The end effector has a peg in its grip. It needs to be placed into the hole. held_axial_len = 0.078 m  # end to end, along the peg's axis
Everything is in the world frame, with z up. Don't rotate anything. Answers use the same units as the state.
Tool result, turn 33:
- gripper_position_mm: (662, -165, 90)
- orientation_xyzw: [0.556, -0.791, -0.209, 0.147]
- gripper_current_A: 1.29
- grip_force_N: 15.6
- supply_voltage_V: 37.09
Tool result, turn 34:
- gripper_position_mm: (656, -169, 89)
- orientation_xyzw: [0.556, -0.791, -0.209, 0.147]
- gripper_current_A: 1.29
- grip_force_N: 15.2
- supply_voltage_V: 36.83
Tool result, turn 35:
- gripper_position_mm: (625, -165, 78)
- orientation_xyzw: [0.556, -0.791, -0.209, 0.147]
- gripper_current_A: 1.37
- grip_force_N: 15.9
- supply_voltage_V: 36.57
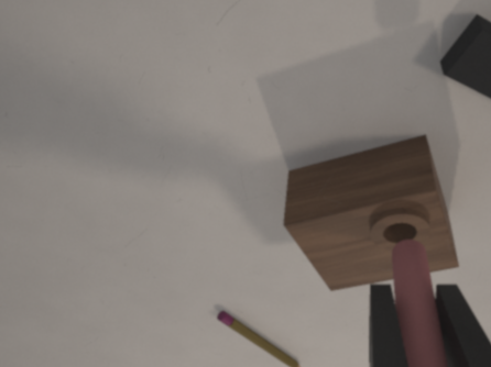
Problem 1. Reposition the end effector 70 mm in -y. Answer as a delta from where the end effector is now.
(0, -70, 0)
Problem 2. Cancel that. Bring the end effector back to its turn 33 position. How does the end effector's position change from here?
(37, 0, 12)
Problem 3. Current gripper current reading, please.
1.37 A
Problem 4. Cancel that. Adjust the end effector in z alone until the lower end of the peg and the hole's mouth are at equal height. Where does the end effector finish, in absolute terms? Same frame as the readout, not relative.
(625, -165, 68)
